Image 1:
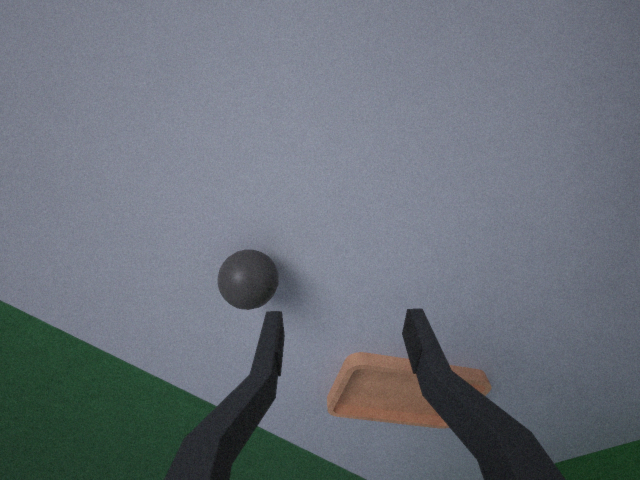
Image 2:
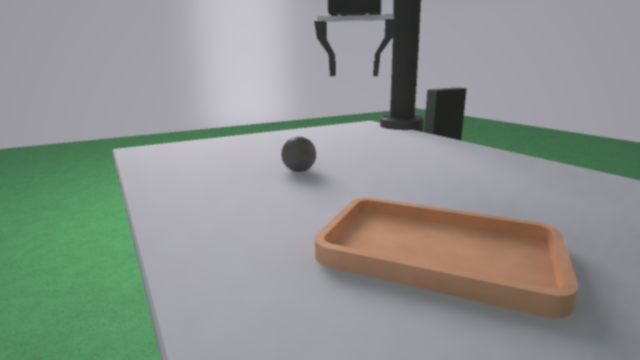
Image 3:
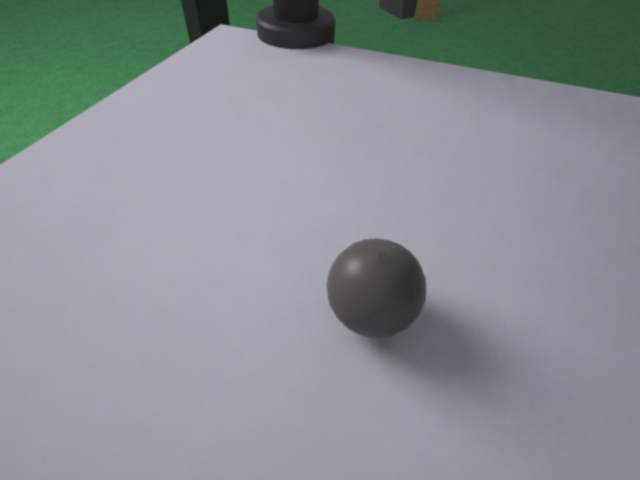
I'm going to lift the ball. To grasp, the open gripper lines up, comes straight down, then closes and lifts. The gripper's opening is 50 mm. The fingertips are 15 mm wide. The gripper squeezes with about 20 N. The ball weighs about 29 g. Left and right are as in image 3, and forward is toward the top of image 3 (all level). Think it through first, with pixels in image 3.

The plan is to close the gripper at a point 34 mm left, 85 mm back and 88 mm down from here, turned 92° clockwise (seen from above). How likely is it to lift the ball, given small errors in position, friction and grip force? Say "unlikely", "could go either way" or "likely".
Open fingertips: (334, 248) and (395, 331)
Their height above the table: 28 mm
Way in: clear.
The fingers overlap it by 18 mm from their tips.
Width at the pads: 43 mm
Once gripped, the pads press on it about 10° from head-on.
Weight: about 29 g
Center of mass: (375, 287), 8 mm horizontally from the middle of where it's gripped
The pads can hold that.
Answer: likely
